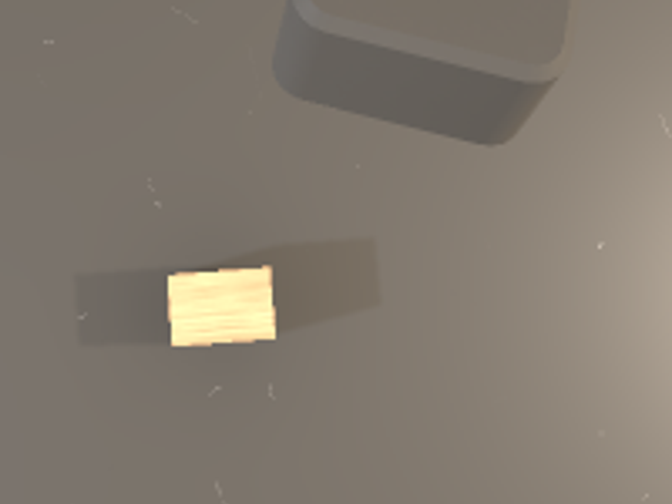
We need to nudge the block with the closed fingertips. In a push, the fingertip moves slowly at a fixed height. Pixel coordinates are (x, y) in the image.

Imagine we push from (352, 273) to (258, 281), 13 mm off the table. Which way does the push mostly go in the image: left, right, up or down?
left

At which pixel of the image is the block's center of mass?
(220, 306)

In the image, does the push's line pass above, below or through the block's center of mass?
Above it

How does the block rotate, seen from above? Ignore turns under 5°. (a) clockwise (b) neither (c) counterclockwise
c
